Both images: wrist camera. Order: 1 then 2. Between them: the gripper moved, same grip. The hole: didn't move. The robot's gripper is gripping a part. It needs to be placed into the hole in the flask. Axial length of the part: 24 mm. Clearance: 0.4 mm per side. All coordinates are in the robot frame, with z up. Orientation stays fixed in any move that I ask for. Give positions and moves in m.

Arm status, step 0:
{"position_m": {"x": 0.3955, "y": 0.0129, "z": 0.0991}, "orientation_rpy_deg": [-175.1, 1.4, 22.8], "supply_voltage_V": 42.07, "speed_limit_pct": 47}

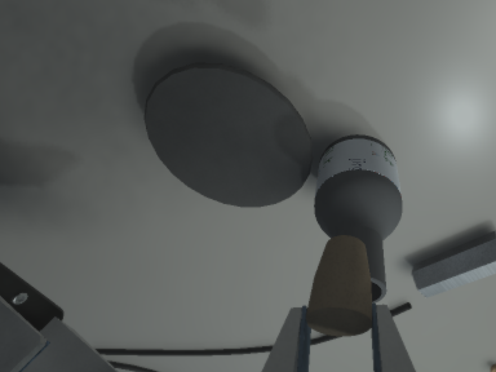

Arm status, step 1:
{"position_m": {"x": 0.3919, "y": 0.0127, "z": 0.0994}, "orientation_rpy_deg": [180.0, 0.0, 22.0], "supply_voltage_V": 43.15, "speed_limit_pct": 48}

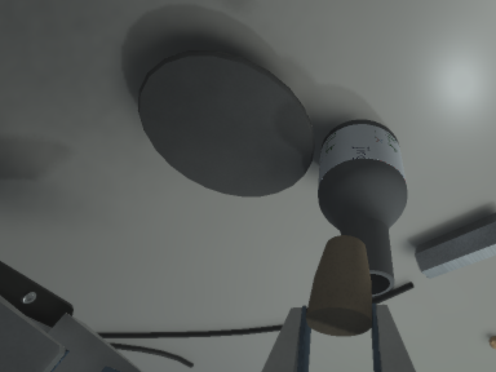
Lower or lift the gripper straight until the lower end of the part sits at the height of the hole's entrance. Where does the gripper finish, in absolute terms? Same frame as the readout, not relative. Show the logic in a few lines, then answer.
Now at {"x": 0.3919, "y": 0.0127, "z": 0.0994}
Move by {"x": 0.0000, "y": 0.0000, "z": -0.0028}
x: 0.3919 + 0.0000 = 0.3919
y: 0.0127 + 0.0000 = 0.0127
z: 0.0994 - 0.0028 = 0.0966
Final answer: {"x": 0.3919, "y": 0.0127, "z": 0.0966}

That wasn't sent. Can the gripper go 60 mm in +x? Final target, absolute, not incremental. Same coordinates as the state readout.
{"x": 0.4519, "y": 0.0127, "z": 0.0994}

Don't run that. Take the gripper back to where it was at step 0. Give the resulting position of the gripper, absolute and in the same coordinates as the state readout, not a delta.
{"x": 0.3955, "y": 0.0129, "z": 0.0991}
